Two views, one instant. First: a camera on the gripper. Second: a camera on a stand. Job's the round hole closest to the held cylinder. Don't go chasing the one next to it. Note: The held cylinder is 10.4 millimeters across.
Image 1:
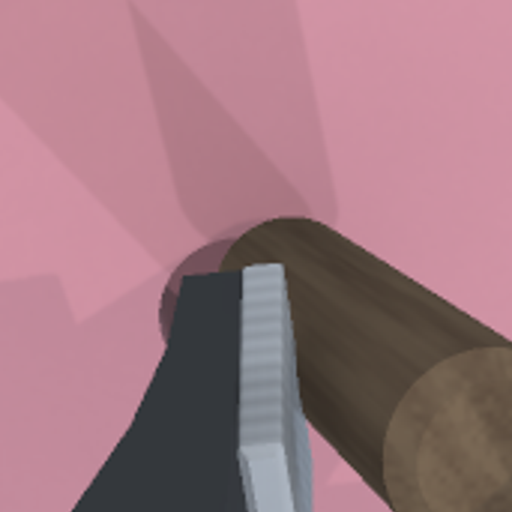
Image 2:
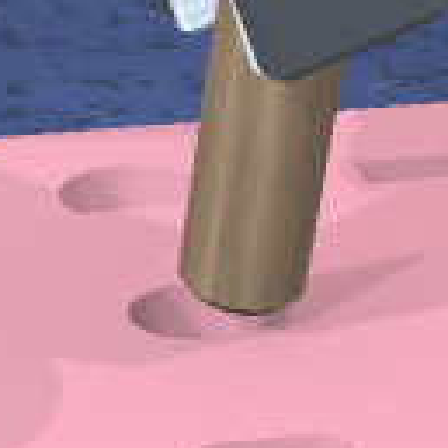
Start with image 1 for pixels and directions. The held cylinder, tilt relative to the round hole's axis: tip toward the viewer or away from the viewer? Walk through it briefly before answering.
Tip at [285, 287]
30 mm back along its center line: [410, 389]
If it were straight, that would be at [328, 462]
The difference has a component of 49.2 px toward the viewer
At about 16.82 px/mm, that's 49.2 / 16.82 = 2.9 mm
Its tail end leans asin(2.9 / 30) = 6° that way, so its tip points away from the viewer
Answer: Away
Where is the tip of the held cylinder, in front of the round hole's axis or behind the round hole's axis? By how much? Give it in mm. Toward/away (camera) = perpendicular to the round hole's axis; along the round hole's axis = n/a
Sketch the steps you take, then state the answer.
Image 1: tip at [285, 287], round hole at [241, 314]
Image 2: tip at [239, 290], round hole at [198, 310]
Let g be the gap along the axis, d the offset away from image 1's camera, and s the offset to the right in image 1
s ≈ 3.3 mm
In image 1 it looks -1.3 mm out along the axis: 0.34 g + 0.94 d - 0.04 s = -1.3
In image 2 it looks 1.6 mm out along the axis: 0.92 g - 0.16 d - 0.37 s = 1.6
Solving: g = 2.7 mm, d = -2.2 mm
Answer: 2.2 mm in front
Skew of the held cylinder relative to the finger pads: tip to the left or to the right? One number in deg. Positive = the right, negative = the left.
-16
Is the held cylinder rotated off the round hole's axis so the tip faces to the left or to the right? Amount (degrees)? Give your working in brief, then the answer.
Tip at [285, 287]
30 mm back along its center line: [410, 389]
If it were straight, that would be at [328, 462]
The difference has a component of 94.4 px to the right
At about 18.41 px/mm, that's 94.4 / 18.41 = 5.1 mm
Its tail end leans asin(5.1 / 30) = 10° that way, so its tip points to the left
Answer: 10 deg left
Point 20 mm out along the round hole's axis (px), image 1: [260, 423]
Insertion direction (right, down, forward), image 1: [-0.20, -0.32, 0.93]
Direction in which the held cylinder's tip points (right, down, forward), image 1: [-0.35, -0.18, 0.92]
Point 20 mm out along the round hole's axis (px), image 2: [191, 76]
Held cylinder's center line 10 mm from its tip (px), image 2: [257, 181]
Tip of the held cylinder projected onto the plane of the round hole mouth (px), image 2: [240, 320]
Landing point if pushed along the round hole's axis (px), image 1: [282, 275]
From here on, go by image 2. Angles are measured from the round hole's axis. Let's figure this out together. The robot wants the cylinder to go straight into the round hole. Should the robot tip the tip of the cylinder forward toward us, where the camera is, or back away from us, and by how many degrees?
Forward toward us, 7 degrees.
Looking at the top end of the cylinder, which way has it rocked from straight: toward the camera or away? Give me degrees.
Toward the camera, 7°
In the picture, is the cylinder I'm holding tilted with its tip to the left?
Yes
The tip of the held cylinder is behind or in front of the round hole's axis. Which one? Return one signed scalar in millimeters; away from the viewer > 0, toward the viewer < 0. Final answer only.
-2.2
